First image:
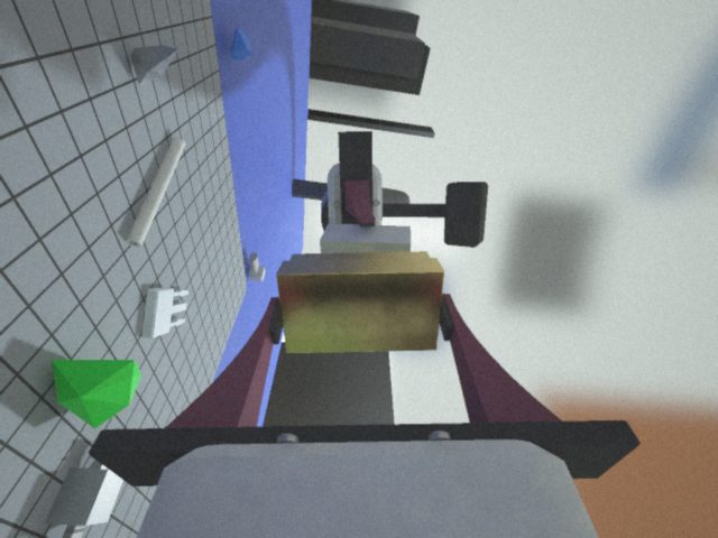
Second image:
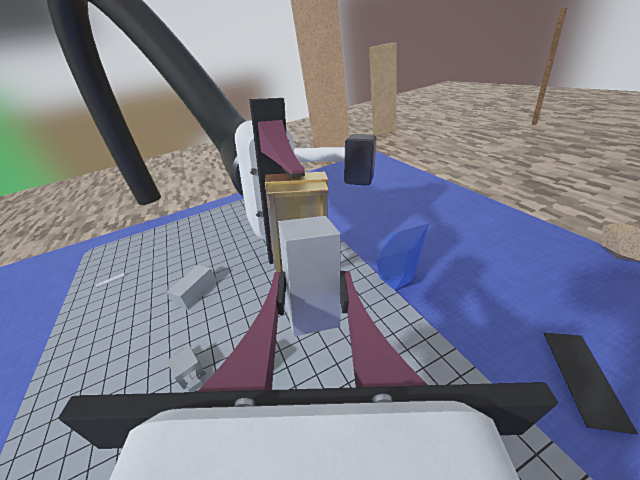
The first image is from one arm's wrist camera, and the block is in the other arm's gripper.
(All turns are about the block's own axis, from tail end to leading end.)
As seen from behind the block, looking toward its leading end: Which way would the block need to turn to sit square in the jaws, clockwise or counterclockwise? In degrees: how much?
Clockwise, 2°
